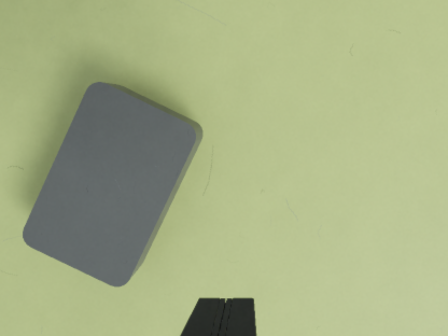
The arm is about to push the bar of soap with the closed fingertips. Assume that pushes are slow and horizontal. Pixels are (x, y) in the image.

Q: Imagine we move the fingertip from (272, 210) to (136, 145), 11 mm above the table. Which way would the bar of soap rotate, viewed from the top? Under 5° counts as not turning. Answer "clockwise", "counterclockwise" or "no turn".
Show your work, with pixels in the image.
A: In the image, it goes mostly left.
The center of mass is at (116, 182).
The push's line passes above the center of mass.
Pushing left, above the center of mass, turns it counterclockwise.
Answer: counterclockwise
